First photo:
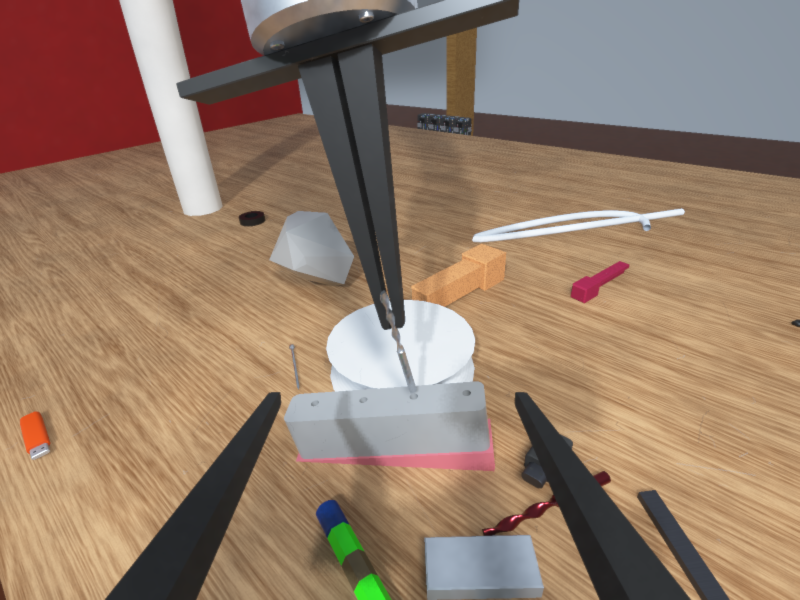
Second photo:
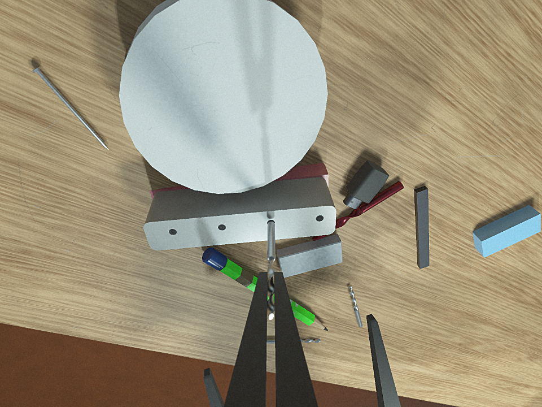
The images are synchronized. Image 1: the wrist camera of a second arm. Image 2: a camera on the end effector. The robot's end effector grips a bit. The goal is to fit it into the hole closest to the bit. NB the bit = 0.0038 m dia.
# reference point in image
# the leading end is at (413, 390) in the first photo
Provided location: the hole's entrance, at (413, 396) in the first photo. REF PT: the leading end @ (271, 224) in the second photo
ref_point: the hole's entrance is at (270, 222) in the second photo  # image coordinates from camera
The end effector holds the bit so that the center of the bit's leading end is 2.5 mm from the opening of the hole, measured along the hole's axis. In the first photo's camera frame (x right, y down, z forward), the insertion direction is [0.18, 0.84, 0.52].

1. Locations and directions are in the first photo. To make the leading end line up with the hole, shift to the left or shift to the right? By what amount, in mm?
0 mm
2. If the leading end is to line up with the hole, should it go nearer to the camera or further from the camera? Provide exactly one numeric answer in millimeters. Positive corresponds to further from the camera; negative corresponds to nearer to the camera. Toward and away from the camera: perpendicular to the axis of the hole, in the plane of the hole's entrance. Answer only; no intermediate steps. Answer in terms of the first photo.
-1
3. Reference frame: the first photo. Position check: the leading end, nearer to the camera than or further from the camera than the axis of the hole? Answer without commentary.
Further
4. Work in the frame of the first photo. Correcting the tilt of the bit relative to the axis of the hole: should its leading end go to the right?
No
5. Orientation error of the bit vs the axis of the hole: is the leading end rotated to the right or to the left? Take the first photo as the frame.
Right
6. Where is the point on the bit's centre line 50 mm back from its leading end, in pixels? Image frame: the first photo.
(386, 304)
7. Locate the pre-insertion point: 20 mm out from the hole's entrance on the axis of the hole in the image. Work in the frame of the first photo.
(406, 364)
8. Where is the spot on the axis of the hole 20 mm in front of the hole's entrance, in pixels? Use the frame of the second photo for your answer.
(273, 249)
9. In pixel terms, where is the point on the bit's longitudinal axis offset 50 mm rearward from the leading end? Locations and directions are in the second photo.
(271, 304)
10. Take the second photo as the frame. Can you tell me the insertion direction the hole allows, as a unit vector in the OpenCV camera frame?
[-0.06, -0.58, 0.81]
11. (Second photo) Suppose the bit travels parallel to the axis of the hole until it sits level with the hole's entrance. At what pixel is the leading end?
(270, 220)
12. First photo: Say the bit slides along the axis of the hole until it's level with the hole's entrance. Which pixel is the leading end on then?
(414, 394)
